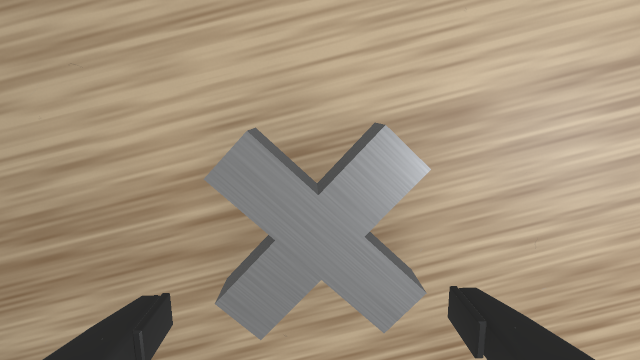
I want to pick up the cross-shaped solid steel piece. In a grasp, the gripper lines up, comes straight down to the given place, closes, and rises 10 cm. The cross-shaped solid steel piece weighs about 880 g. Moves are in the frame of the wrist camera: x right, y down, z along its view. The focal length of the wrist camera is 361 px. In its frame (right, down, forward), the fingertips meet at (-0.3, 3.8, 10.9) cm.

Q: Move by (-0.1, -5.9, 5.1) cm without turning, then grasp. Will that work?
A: No.

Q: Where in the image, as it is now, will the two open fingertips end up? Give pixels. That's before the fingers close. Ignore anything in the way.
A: (217, 133) and (405, 131)

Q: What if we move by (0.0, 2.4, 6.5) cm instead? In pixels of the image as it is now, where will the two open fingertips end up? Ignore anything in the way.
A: (228, 309) and (400, 305)

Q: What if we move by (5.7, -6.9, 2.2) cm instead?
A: (357, 93) and (583, 91)

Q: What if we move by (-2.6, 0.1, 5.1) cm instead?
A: (159, 268) and (348, 264)

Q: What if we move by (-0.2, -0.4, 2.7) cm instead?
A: (196, 271) and (418, 266)

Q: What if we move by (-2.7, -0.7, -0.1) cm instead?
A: (78, 285) and (359, 279)

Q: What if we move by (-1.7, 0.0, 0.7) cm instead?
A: (129, 300) and (389, 294)

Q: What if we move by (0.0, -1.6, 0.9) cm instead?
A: (183, 248) and (438, 243)
